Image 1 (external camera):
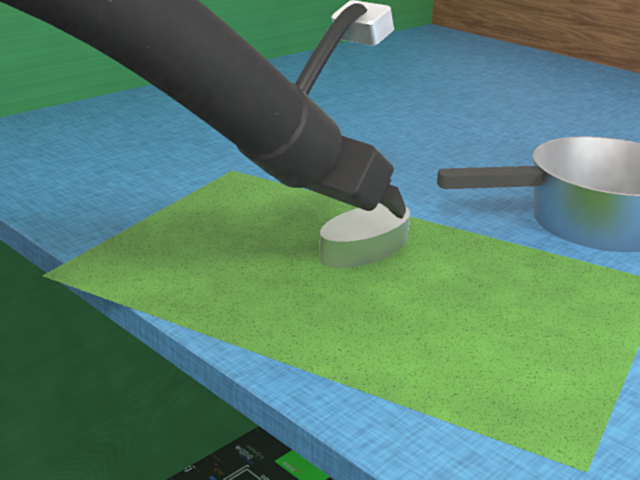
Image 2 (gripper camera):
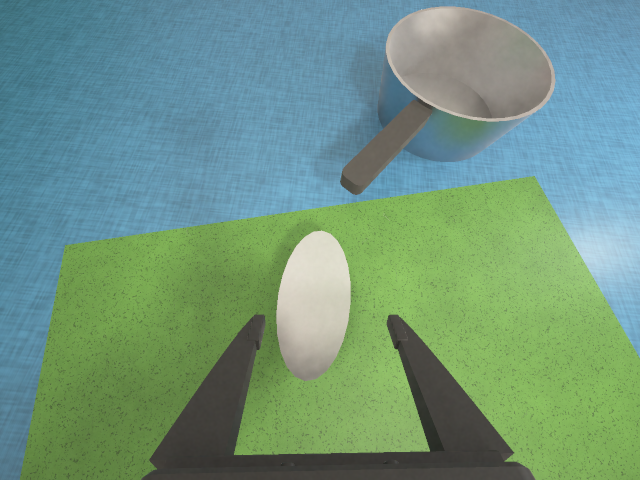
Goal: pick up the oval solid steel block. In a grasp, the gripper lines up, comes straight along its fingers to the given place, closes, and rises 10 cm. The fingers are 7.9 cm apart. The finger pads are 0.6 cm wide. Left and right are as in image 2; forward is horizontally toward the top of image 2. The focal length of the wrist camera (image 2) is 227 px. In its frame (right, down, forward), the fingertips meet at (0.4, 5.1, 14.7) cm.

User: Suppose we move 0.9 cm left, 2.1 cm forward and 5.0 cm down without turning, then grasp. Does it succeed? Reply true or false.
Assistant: true

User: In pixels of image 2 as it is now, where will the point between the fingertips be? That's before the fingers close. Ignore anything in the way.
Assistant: (313, 294)

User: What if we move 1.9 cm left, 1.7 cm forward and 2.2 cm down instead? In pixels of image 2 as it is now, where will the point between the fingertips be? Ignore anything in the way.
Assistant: (300, 295)
